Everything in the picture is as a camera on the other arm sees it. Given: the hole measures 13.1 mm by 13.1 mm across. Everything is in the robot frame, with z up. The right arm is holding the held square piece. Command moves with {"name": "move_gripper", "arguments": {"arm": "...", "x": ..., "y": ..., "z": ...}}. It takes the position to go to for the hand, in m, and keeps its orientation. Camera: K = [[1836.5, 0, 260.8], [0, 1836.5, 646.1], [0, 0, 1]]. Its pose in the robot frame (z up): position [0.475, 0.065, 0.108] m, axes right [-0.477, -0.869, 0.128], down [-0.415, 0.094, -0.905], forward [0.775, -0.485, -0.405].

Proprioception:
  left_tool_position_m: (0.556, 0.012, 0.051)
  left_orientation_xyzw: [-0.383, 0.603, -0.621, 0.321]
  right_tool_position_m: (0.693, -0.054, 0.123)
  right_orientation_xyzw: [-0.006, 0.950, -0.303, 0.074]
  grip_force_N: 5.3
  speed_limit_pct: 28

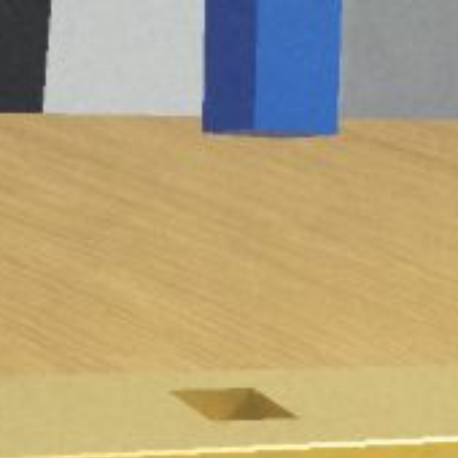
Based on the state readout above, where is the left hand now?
(0.556, 0.012, 0.051)

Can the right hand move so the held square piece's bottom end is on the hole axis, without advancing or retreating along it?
{"name": "move_gripper", "arguments": {"arm": "right", "x": 0.693, "y": -0.054, "z": 0.123}}
